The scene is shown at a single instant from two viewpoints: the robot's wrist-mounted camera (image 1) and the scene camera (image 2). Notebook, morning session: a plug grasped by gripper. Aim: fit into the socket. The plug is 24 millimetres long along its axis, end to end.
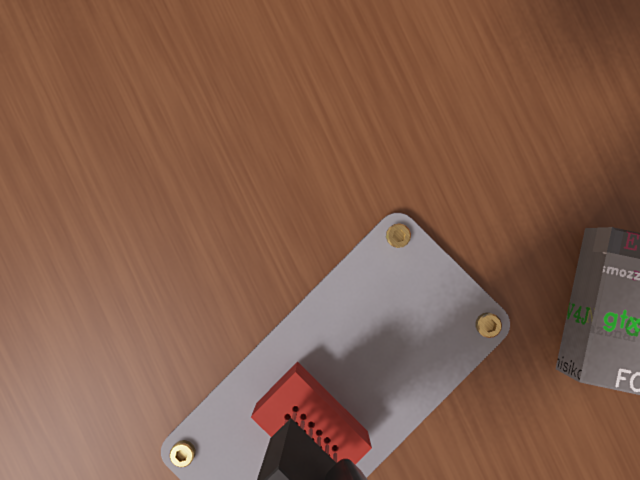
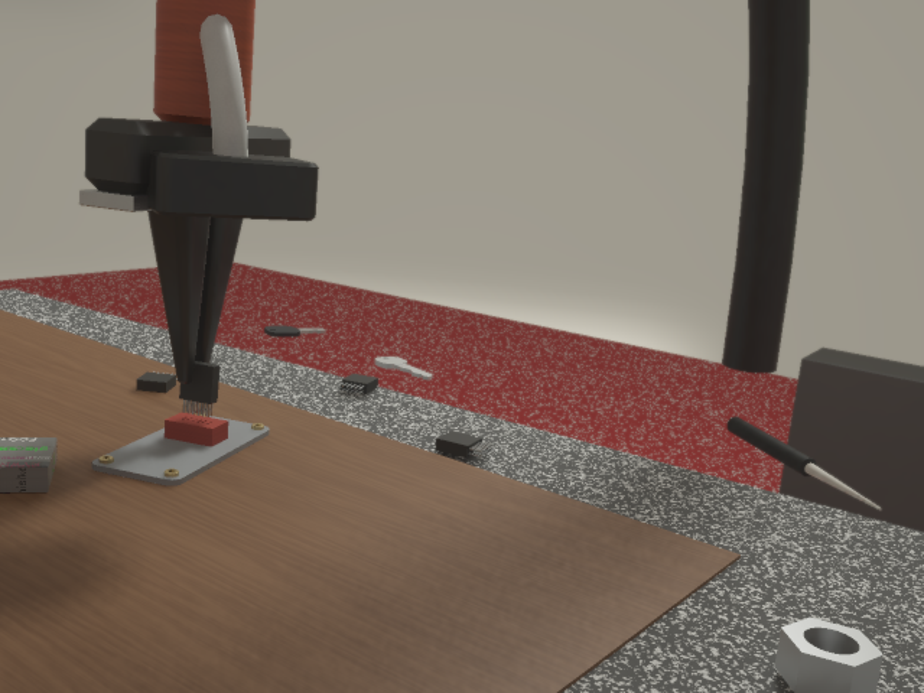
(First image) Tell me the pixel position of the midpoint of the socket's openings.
(311, 432)
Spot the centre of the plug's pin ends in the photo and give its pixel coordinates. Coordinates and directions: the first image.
(311, 438)
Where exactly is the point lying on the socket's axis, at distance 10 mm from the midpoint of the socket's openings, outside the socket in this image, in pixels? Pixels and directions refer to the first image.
(310, 454)
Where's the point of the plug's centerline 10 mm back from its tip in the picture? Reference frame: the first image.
(307, 464)
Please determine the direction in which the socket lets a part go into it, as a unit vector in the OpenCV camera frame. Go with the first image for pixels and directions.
[0.00, 0.00, 1.00]
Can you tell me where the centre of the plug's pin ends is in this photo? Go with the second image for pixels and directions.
(197, 414)
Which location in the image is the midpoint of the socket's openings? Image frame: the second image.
(196, 420)
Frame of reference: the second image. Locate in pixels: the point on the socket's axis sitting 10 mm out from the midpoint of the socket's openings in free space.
(197, 399)
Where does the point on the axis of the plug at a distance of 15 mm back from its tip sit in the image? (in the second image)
(199, 382)
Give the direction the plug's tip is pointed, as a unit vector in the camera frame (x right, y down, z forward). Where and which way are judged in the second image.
[-0.11, 0.98, 0.14]
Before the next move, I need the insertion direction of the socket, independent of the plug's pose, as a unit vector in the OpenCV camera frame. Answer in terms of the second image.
[-0.09, 0.97, 0.21]
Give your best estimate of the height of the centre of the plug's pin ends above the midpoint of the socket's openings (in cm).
0.3
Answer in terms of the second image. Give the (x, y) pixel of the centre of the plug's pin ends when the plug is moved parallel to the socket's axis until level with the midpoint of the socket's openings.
(196, 420)
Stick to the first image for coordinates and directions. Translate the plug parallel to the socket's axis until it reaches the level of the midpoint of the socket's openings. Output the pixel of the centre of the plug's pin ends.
(311, 432)
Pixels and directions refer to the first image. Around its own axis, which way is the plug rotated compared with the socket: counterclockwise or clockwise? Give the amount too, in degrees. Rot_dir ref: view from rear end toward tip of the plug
0 deg
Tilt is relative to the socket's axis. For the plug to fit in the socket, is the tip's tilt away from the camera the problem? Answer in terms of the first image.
No
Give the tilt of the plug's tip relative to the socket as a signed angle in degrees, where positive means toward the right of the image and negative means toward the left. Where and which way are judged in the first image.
+3°
